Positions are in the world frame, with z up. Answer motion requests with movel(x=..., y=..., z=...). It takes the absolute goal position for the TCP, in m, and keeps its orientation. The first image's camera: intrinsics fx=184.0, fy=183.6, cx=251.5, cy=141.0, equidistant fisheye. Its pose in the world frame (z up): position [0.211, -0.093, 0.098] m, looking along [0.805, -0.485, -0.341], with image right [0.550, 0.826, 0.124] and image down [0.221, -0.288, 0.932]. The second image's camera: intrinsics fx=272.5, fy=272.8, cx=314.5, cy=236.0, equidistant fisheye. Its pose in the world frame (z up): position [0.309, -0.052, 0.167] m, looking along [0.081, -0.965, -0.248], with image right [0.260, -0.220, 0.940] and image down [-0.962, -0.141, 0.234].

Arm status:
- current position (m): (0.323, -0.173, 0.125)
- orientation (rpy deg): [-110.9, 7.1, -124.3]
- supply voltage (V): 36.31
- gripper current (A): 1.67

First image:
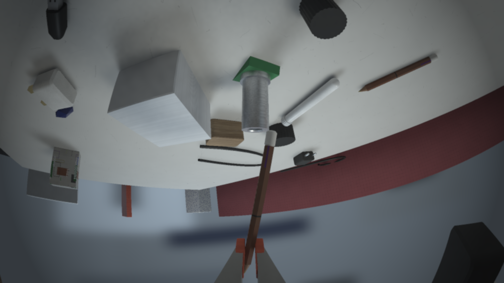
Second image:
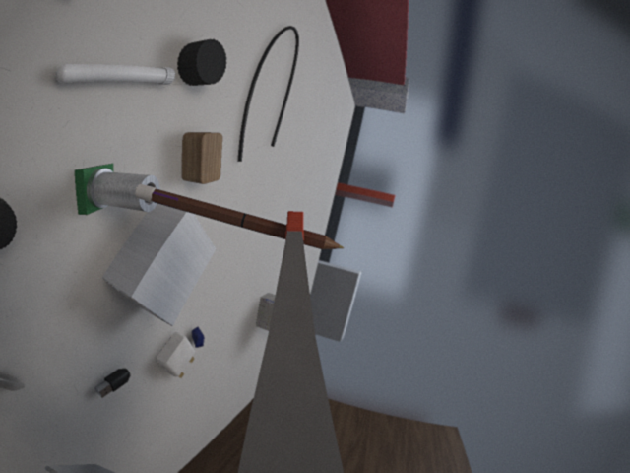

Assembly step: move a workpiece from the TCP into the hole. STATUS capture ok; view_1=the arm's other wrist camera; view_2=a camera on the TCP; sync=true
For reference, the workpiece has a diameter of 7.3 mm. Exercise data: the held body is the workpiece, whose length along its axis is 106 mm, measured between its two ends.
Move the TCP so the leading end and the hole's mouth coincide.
movel(x=0.324, y=-0.186, z=0.119)
